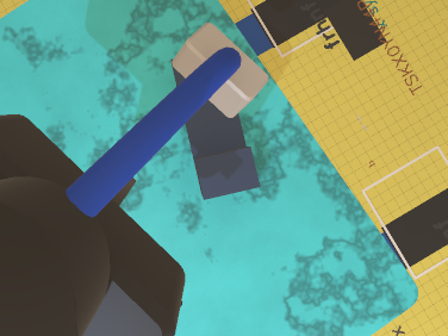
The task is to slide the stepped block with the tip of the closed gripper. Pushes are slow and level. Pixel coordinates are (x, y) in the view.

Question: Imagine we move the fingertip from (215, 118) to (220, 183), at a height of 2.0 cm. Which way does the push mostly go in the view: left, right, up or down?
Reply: down

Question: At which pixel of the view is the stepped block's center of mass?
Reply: (216, 137)

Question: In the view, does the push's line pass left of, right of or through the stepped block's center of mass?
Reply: Through it

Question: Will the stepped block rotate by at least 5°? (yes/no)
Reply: no
